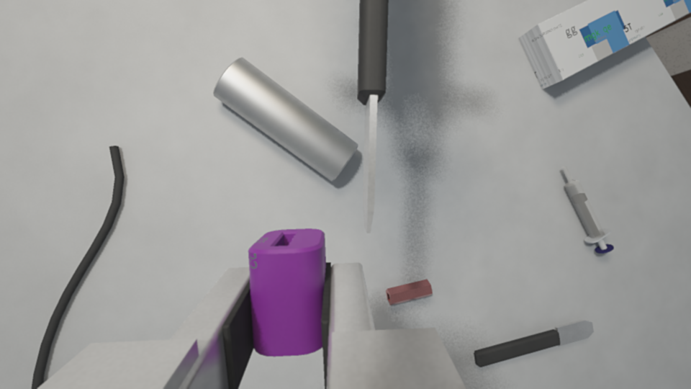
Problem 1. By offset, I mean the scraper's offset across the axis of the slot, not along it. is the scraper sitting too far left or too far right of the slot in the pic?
too far right
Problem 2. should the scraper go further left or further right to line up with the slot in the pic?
further left
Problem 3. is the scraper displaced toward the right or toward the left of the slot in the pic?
toward the right
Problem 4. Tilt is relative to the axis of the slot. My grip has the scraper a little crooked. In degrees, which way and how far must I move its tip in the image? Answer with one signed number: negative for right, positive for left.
-3°
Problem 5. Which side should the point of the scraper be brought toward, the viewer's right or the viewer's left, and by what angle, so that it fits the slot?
The viewer's right, 3°
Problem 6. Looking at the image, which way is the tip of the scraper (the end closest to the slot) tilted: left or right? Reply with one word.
left
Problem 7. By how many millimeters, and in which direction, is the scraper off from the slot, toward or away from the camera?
2.7 mm away from the camera
